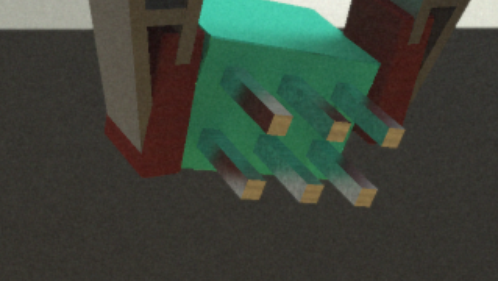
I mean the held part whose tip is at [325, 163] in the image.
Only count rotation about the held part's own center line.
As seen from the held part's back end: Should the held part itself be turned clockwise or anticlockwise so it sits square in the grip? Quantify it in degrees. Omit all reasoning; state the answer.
clockwise, 11°
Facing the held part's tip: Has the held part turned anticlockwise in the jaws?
no
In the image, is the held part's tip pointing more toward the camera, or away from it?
toward
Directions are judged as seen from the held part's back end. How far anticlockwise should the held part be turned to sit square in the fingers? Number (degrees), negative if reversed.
-11
